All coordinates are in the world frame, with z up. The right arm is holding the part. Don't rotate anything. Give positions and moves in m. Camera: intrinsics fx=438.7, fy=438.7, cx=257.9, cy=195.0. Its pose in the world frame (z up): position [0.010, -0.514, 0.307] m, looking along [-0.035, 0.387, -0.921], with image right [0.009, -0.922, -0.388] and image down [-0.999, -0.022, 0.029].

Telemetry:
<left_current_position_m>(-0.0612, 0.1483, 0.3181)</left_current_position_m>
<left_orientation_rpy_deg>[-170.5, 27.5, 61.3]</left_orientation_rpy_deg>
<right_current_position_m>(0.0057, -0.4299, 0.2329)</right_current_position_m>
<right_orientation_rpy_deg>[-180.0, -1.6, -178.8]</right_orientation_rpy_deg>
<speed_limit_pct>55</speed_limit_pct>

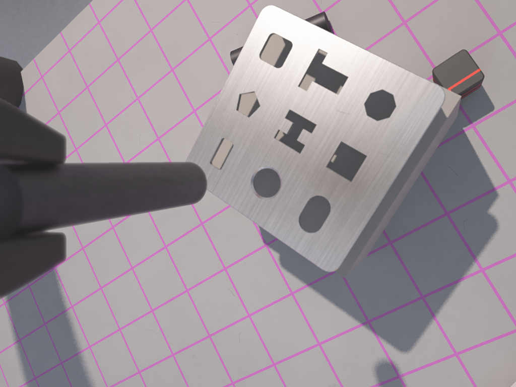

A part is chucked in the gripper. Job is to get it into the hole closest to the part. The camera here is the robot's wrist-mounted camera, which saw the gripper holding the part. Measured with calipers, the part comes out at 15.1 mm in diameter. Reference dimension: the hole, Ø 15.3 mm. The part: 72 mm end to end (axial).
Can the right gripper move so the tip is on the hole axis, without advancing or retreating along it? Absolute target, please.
(0.0056, -0.4288, 0.2329)
